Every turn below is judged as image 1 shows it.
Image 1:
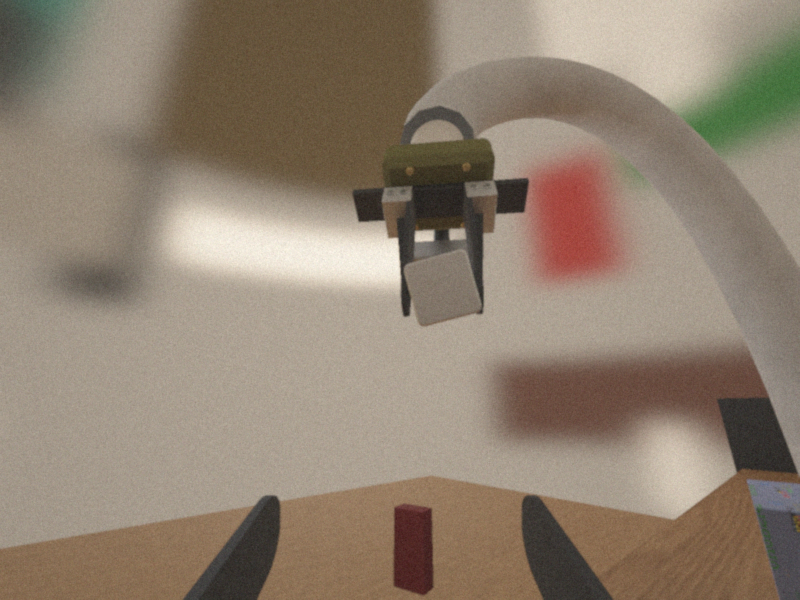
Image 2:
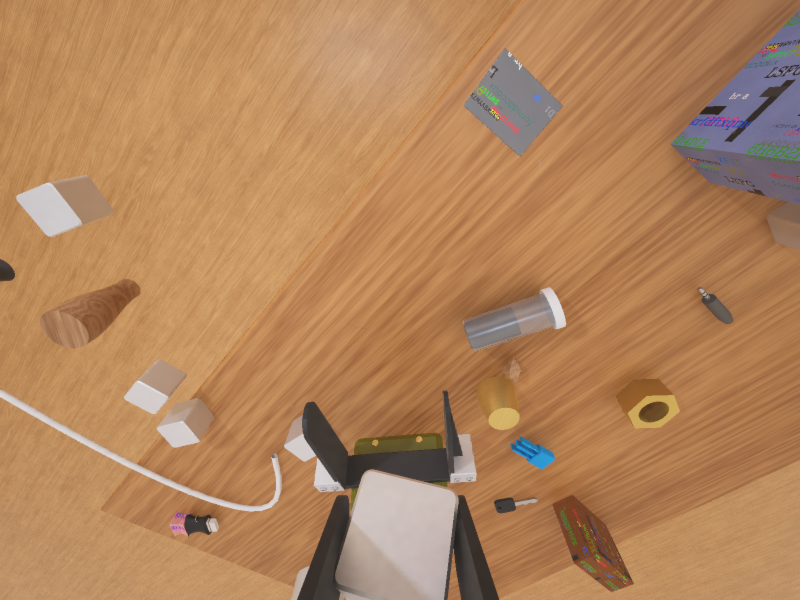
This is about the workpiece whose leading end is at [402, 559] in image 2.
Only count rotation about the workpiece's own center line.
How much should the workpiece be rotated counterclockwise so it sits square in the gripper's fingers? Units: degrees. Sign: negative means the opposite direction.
-13
